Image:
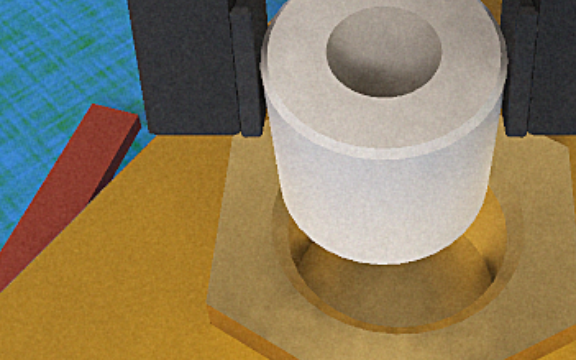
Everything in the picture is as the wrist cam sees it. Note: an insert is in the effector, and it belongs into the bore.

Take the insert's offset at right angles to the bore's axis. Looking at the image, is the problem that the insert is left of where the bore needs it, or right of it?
It's left of it.

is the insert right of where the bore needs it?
no

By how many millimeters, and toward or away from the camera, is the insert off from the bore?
0.6 mm away from the camera.

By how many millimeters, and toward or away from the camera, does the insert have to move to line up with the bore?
0.6 mm toward the camera.

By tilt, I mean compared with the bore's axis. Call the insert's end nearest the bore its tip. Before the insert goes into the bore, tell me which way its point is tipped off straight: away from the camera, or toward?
Away
